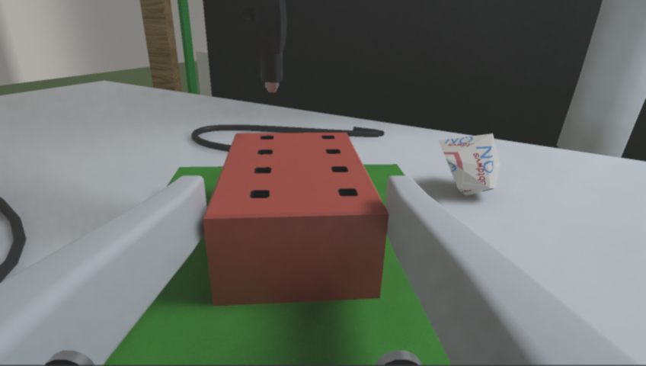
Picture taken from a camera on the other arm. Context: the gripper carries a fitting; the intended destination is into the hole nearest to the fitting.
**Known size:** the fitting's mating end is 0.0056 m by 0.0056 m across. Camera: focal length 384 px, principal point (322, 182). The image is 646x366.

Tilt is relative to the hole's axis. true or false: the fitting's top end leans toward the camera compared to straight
true
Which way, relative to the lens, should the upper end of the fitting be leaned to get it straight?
Away from the lens
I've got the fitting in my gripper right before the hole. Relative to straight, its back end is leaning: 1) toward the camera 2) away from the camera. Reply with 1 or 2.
1
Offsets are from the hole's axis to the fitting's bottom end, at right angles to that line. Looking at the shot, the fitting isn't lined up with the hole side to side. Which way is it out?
Right
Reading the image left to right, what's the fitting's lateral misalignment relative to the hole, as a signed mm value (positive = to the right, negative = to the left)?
+3 mm
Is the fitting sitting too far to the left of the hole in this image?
No
